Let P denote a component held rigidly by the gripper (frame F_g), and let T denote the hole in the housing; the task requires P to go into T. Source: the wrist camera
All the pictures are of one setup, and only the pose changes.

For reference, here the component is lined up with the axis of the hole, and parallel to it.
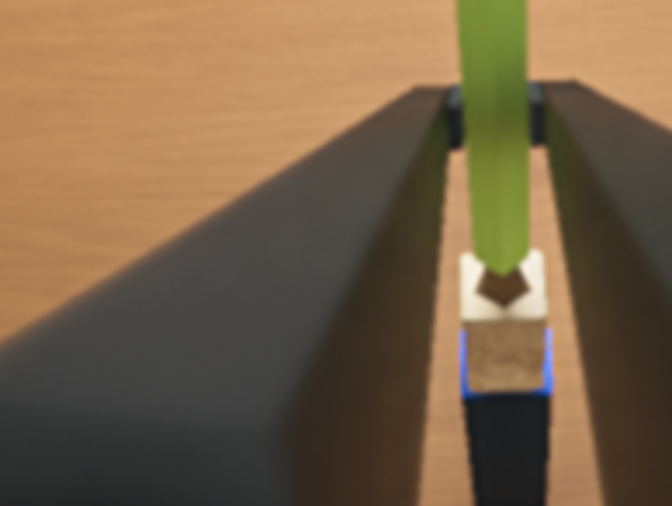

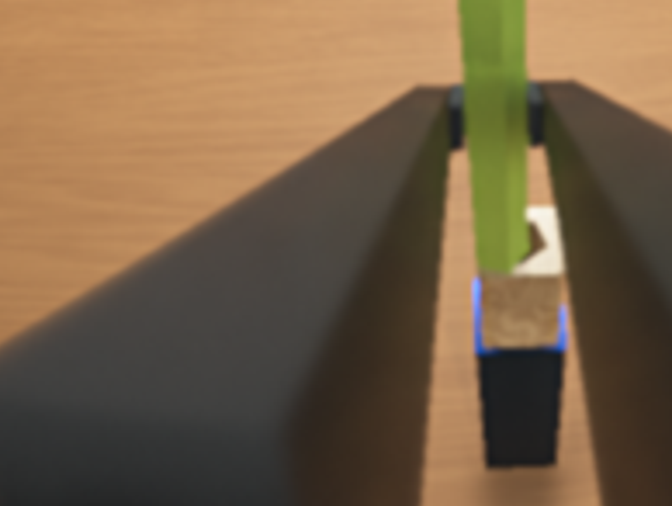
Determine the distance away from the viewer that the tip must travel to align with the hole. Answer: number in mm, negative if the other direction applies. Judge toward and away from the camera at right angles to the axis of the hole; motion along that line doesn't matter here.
6
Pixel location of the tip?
(499, 253)
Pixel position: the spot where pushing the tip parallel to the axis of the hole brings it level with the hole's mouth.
(500, 264)
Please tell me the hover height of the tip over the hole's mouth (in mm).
4 mm

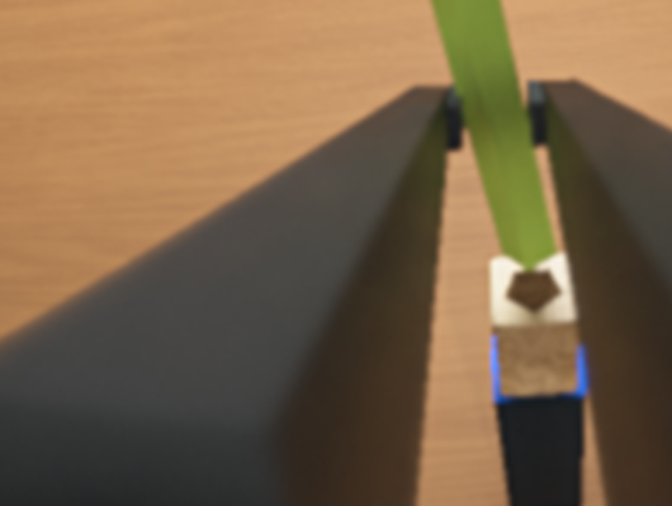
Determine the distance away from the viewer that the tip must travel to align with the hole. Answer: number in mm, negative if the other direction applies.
-2
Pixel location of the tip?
(531, 249)
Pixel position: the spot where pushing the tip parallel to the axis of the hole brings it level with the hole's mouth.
(533, 281)
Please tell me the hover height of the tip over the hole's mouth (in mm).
10 mm

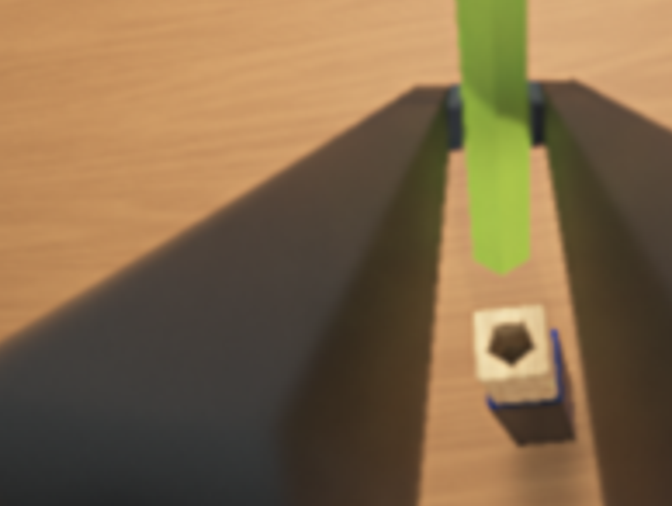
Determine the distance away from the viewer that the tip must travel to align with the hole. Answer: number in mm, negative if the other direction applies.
-3
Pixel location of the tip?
(501, 253)
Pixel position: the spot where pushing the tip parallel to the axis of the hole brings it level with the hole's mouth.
(527, 321)
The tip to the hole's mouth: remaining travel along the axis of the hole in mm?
Hard to tell at this size: roughly 41 to 63 mm. A closer look would settle it.

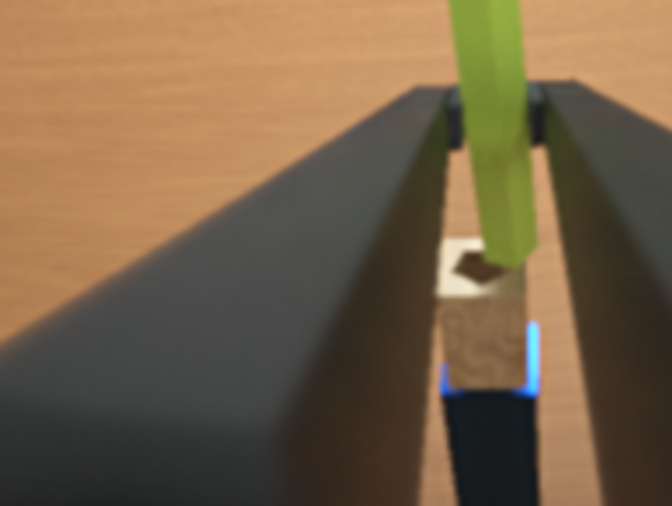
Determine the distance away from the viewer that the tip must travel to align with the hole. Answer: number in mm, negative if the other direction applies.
-2
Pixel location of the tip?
(509, 248)
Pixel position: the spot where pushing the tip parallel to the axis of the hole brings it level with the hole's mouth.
(510, 258)
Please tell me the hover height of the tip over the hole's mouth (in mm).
3 mm

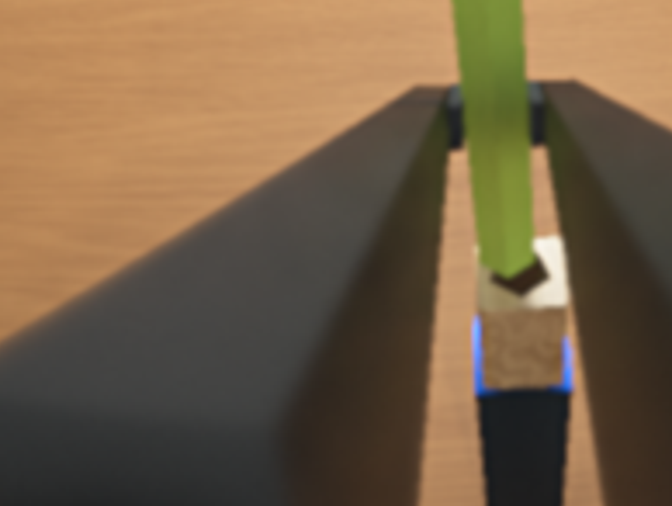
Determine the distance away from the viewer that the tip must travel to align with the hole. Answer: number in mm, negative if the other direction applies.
-4
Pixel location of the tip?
(507, 256)
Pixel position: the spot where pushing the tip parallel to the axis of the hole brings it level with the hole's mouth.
(507, 257)
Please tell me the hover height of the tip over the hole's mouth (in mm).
0 mm

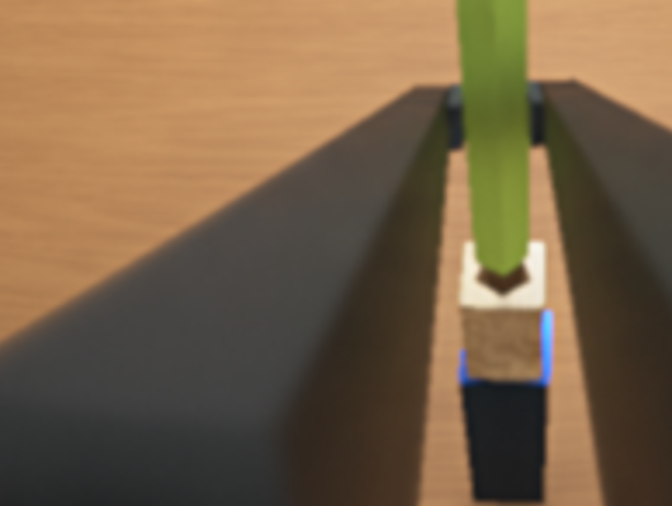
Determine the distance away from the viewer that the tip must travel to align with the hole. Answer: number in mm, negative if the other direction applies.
3
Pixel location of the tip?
(501, 253)
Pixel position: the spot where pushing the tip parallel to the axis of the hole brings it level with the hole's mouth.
(502, 285)
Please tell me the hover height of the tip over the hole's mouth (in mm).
10 mm

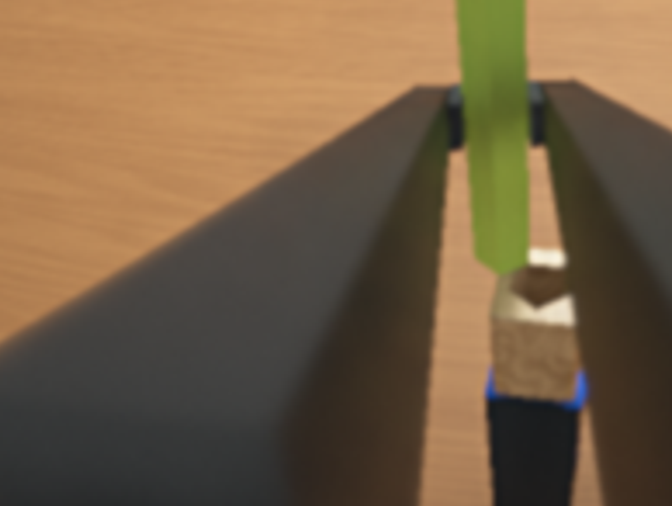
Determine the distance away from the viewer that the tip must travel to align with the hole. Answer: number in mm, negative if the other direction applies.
-7
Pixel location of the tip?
(503, 255)
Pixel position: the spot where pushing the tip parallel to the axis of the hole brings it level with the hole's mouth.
(503, 256)
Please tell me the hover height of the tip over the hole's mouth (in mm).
0 mm
